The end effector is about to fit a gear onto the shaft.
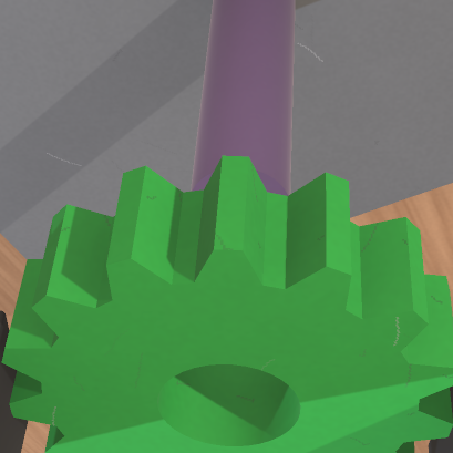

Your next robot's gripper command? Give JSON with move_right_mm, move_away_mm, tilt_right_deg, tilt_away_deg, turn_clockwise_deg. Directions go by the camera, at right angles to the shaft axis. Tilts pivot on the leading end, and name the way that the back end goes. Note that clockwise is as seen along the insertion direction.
{"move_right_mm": -0.3, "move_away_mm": 5.2, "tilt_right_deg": 0, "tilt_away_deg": 0, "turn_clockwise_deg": 0}

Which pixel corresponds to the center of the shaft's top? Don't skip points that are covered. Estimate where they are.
(239, 206)

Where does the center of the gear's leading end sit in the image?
(234, 319)

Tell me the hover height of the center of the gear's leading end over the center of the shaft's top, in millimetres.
20.2 mm

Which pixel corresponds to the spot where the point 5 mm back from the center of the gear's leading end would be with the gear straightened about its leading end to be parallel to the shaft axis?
(231, 363)

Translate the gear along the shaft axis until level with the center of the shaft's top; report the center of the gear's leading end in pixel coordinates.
(245, 169)

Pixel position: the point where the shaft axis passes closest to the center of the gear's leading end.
(228, 354)
